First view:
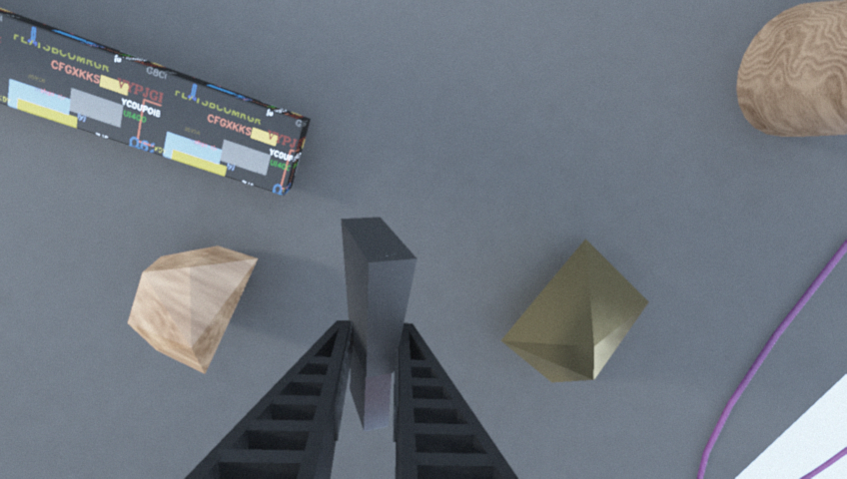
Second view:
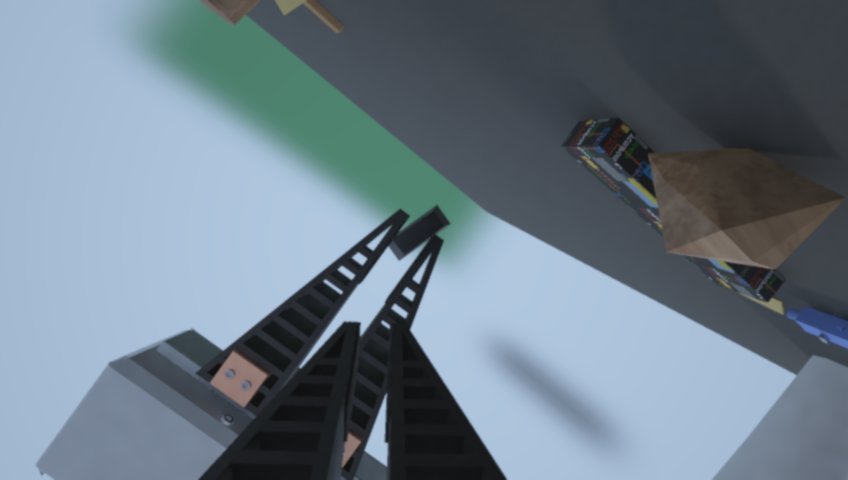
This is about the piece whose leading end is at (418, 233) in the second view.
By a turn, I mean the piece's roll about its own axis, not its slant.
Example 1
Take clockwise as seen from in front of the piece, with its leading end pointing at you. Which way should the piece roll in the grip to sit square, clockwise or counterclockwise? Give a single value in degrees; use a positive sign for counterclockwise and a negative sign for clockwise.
18
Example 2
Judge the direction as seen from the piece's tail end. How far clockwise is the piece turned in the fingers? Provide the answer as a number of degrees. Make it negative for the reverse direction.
-18
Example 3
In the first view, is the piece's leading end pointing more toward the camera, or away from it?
Away
